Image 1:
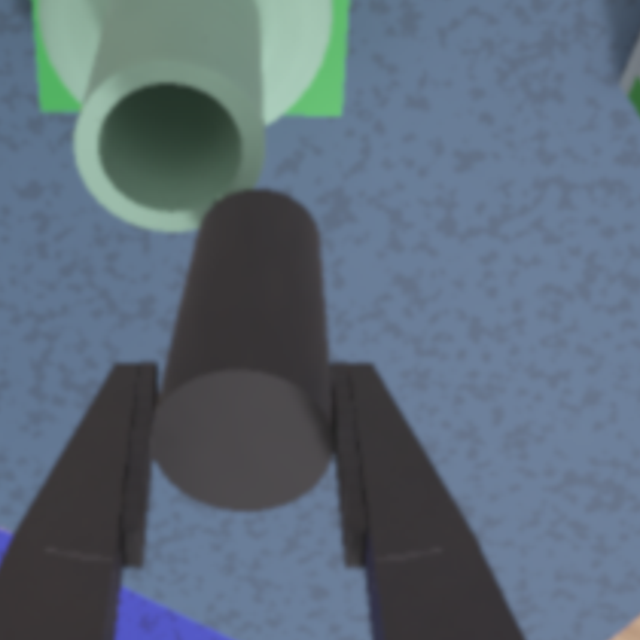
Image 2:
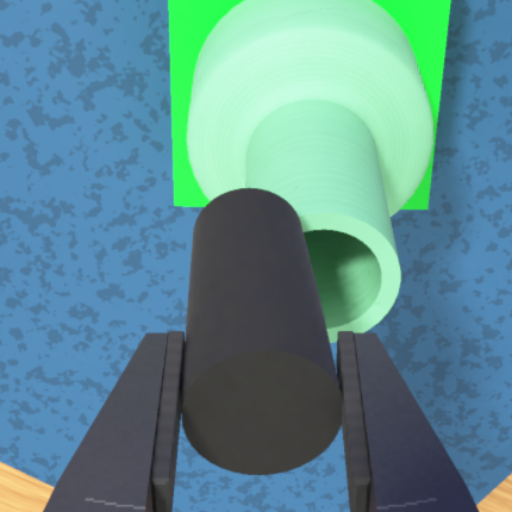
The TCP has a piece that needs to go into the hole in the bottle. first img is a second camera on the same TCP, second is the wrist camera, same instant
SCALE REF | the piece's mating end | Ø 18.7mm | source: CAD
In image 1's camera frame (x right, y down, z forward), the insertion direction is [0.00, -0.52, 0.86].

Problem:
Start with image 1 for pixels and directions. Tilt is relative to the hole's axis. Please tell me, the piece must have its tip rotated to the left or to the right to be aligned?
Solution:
To the left.
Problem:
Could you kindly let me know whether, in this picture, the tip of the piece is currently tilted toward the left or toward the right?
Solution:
The tip is tilted toward the right.
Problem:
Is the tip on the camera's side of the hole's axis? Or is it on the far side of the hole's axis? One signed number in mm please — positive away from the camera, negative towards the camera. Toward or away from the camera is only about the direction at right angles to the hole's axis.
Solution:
11
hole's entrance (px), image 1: (170, 149)
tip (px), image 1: (258, 242)
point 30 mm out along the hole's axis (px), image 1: (156, 268)
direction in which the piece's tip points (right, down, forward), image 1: [0.05, -0.52, 0.85]
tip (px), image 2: (247, 235)
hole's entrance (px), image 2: (321, 280)
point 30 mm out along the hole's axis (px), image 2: (331, 400)
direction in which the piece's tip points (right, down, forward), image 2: [-0.05, -0.52, 0.86]
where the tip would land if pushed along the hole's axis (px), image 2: (248, 219)
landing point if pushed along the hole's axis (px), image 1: (258, 224)
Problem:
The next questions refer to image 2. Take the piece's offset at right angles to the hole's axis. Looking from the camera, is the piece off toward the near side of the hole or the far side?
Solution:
Near side
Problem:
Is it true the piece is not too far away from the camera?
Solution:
Yes
